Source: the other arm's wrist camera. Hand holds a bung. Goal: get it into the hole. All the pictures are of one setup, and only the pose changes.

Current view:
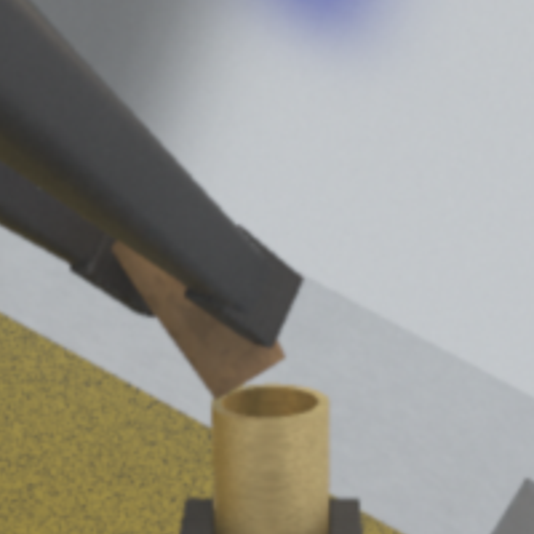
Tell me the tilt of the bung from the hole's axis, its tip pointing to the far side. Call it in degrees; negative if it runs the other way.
-14
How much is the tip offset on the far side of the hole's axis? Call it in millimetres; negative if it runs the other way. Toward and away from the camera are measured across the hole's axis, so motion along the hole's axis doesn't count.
-2.8
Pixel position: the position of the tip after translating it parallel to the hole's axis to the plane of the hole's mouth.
[251, 407]
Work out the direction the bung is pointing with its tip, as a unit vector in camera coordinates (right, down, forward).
[0.51, 0.85, 0.10]

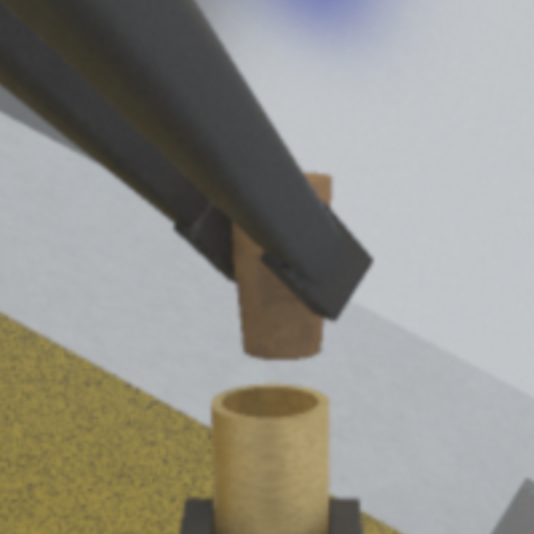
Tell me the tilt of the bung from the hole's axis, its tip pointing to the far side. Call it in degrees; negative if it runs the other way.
0
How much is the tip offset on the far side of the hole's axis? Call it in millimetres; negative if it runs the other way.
7.1
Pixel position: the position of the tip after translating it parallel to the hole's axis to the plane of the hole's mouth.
[282, 388]
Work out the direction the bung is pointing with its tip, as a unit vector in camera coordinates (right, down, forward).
[0.00, 0.94, 0.34]

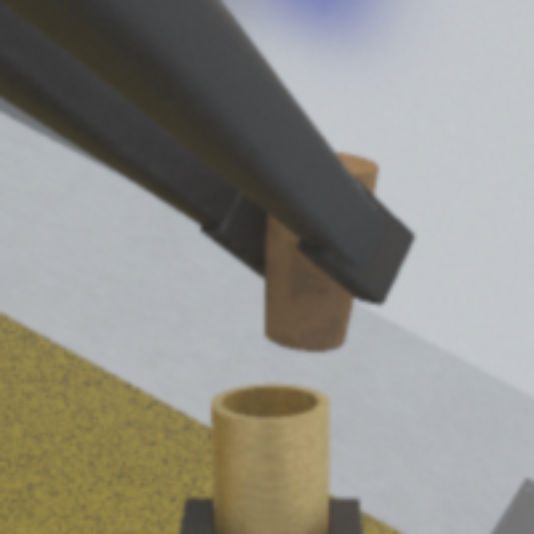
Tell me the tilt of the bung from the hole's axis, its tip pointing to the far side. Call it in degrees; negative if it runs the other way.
6
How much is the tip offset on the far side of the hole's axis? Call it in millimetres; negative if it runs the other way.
2.4
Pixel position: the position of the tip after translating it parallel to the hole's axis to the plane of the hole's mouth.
[304, 396]
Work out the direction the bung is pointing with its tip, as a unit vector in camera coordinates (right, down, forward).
[-0.11, 0.89, 0.44]
